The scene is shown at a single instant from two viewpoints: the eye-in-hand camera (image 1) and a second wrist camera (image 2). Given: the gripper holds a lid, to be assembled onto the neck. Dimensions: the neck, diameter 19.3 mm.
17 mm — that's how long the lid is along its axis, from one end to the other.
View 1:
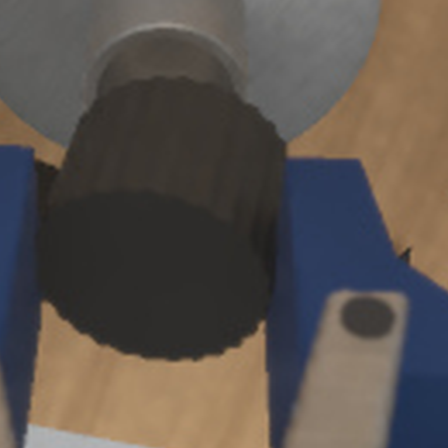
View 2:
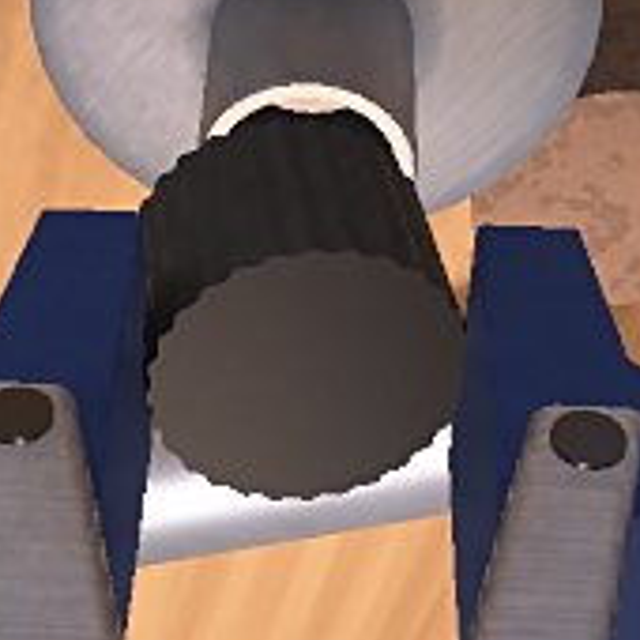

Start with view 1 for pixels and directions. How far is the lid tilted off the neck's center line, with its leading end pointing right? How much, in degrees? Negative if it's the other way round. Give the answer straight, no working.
10.2
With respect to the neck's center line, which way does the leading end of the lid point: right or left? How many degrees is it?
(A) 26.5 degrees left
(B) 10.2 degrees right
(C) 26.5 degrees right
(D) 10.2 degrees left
B
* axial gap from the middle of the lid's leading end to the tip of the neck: 11.3 mm
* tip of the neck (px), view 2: (306, 171)
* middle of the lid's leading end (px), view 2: (278, 245)
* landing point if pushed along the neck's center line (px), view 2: (283, 158)
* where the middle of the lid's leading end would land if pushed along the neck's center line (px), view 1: (182, 108)
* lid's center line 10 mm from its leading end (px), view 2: (296, 321)
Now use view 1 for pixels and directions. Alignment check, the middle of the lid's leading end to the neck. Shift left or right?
left
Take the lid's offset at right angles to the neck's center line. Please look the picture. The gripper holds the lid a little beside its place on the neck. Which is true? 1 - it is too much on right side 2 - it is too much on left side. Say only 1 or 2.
1
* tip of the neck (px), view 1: (165, 98)
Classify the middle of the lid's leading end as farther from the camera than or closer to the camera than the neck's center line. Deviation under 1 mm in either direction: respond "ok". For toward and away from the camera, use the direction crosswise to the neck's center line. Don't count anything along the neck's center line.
farther
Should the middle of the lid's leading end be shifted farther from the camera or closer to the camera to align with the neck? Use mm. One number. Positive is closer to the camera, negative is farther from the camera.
1.4
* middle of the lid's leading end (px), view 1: (182, 166)
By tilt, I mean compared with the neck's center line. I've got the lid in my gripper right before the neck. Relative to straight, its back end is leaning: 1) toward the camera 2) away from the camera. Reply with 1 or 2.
2
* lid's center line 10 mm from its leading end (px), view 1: (163, 230)
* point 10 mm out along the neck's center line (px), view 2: (302, 248)
